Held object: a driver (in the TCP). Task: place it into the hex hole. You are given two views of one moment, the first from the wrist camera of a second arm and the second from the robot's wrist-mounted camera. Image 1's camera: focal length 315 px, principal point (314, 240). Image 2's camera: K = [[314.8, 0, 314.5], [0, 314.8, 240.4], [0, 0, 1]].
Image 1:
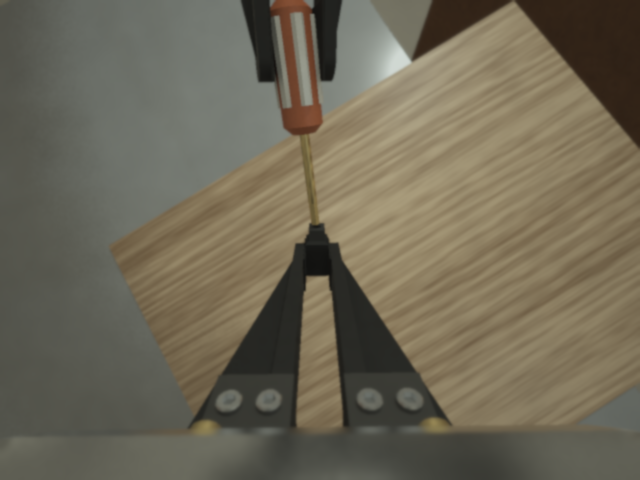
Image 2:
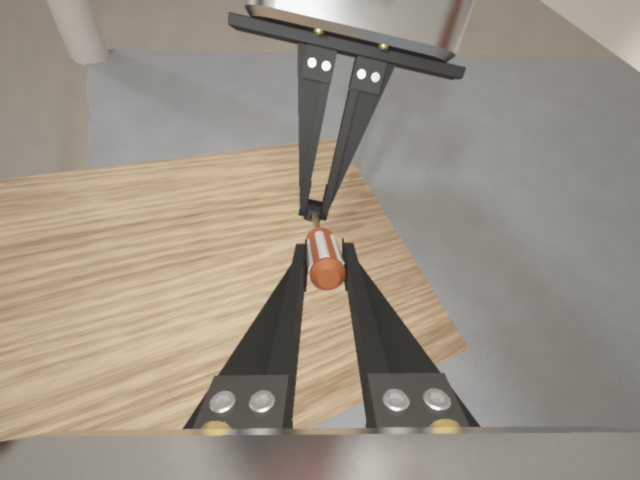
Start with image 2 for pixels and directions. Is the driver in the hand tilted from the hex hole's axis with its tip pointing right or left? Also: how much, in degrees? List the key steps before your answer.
Tip at (314, 215)
50 mm back along its center line: (321, 247)
If it were straight, that would be at (312, 244)
The difference has a component of 9.7 px right
At about 1.98 px/mm, that's 9.7 / 1.98 = 4.9 mm
Its tail end leans asin(4.9 / 50) = 6° that way, so its tip points left
Answer: 6° left
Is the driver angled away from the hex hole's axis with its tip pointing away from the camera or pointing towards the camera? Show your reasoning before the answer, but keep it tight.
Tip at (314, 215)
50 mm back along its center line: (321, 247)
If it were straight, that would be at (312, 244)
The difference has a component of 2.6 px away from the camera
At about 1.83 px/mm, that's 2.6 / 1.83 = 1.4 mm
Its tail end leans asin(1.4 / 50) = 2° that way, so its tip points towards the camera
Answer: towards
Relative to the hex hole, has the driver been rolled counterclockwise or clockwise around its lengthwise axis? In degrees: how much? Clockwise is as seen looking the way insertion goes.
Can't tell exactly from this view: somewhere between 4° counterclockwise and 46° counterclockwise. I'd look again from closer, or from another side.
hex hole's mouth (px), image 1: (316, 226)
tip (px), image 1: (315, 224)
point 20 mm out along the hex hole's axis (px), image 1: (316, 182)
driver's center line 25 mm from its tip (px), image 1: (308, 167)
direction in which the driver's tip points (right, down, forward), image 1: [0.12, 0.90, 0.42]
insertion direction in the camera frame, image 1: [0.02, 0.90, 0.44]
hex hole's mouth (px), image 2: (313, 216)
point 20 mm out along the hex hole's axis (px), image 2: (312, 226)
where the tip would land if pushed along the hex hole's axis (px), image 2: (314, 214)
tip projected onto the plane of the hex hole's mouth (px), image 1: (315, 227)
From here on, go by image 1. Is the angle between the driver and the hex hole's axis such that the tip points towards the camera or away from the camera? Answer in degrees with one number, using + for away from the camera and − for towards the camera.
-1
